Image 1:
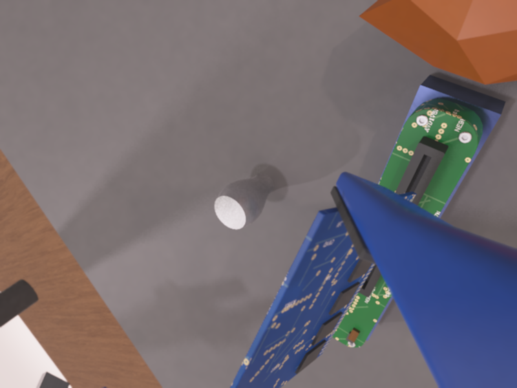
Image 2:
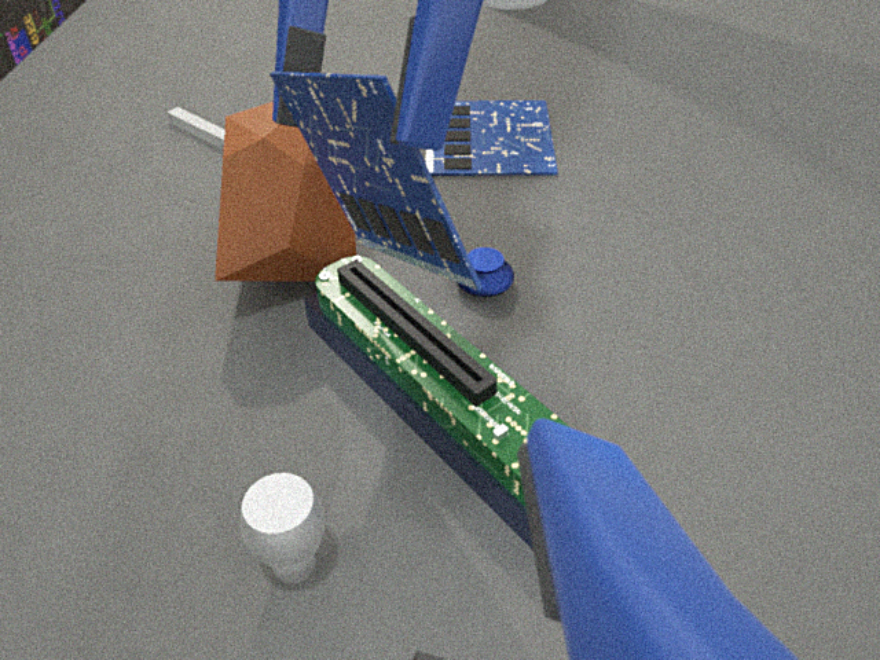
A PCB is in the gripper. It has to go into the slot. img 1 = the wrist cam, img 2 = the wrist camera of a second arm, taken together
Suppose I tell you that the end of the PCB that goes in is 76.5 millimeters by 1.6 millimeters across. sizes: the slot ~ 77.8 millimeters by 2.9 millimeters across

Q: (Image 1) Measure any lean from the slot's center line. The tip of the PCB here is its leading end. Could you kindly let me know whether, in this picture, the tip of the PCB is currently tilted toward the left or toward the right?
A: The tip is tilted toward the right.
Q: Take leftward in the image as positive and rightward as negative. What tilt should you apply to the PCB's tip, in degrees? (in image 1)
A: 12°
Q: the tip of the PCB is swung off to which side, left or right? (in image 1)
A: right
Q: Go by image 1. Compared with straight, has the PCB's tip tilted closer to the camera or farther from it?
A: Farther from the camera.
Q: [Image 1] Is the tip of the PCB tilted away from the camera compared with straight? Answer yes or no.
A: yes
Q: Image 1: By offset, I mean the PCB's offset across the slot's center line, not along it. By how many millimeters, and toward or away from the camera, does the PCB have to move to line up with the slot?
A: 3.8 mm toward the camera.
